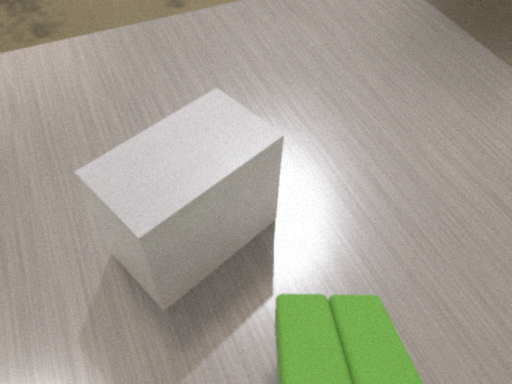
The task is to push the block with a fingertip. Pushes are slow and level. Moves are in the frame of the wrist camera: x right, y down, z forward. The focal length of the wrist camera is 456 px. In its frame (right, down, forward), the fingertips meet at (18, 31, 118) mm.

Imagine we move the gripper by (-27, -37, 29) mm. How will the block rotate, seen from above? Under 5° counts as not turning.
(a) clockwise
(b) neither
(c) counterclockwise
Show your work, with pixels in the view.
The push goes from (326, 311) to (229, 173).
In the view, it goes mostly up.
The center of mass is at (190, 198). Projected to the push's height, it's at (189, 189).
The push's line passes right of the center of mass.
Pushing up, right of the center of mass, turns it counterclockwise.
Answer: c

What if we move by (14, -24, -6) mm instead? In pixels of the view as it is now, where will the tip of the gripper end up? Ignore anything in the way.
(384, 218)

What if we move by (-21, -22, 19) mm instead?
(245, 222)

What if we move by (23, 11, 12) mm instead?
(400, 339)
